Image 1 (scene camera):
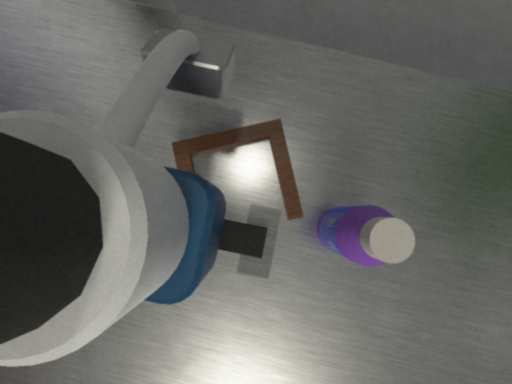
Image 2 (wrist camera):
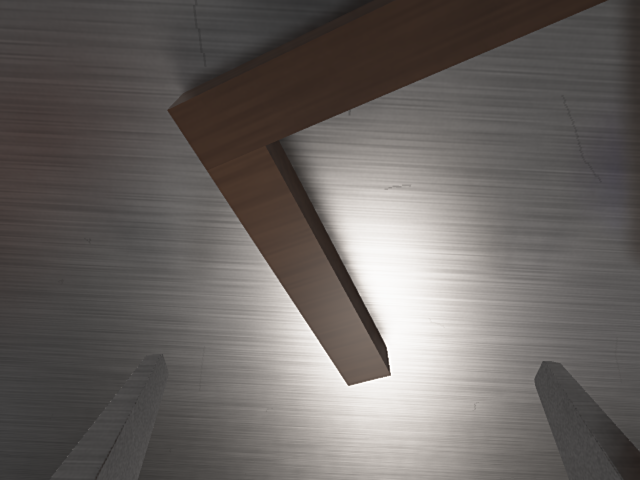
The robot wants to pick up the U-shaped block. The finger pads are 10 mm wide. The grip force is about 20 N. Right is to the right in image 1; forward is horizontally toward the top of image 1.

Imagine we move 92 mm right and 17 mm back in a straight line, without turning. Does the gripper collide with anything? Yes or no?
Yes
